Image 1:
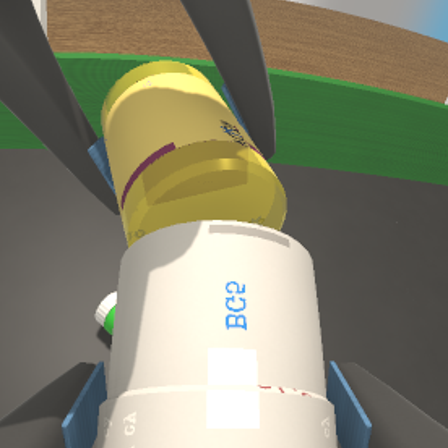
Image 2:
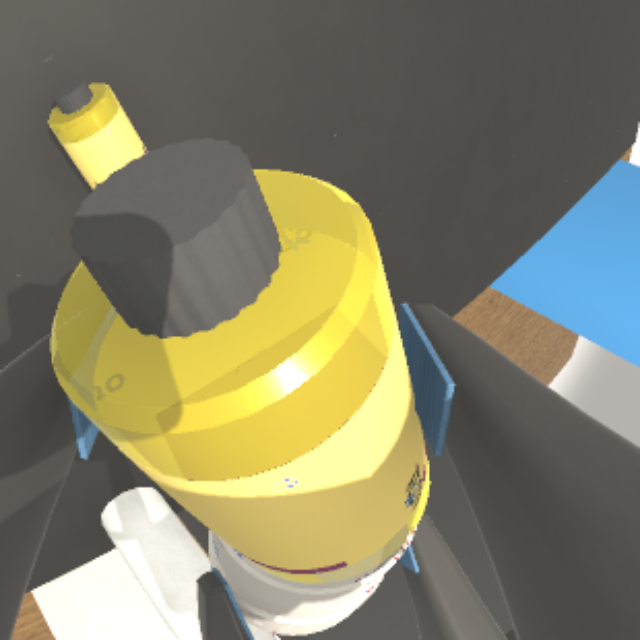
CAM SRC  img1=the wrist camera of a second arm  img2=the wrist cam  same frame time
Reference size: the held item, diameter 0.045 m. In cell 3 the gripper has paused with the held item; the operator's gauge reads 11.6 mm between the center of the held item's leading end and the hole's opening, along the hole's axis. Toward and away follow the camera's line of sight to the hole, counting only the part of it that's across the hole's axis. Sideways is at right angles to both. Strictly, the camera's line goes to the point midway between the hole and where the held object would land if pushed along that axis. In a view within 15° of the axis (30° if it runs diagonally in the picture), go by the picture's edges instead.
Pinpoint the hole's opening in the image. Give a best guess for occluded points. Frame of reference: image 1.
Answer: [216, 276]

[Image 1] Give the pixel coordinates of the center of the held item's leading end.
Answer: [212, 233]

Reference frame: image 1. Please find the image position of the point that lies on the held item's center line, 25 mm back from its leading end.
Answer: [188, 178]

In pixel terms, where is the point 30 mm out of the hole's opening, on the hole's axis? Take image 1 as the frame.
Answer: [216, 186]

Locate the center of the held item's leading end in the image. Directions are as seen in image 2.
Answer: [324, 487]

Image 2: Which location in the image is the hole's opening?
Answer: [316, 495]

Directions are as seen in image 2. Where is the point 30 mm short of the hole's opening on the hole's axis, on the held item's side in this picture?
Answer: [335, 437]

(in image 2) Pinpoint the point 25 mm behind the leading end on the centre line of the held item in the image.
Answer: [292, 436]

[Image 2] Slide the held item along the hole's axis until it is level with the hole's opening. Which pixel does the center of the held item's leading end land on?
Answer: [318, 505]

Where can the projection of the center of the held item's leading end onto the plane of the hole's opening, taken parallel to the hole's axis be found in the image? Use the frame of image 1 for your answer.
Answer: [212, 271]

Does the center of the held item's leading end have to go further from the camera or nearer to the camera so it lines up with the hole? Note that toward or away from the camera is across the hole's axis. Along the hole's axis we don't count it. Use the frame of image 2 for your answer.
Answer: Further

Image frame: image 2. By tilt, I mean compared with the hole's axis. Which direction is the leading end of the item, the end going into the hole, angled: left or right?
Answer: right

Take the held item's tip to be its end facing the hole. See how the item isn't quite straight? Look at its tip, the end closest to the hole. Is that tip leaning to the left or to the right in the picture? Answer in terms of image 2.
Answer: Right

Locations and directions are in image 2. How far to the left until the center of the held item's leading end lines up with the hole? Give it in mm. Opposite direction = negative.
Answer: 1.2

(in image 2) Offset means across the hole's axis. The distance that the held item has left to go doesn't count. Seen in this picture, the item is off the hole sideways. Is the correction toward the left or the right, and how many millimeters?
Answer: Toward the left, 1.2 mm
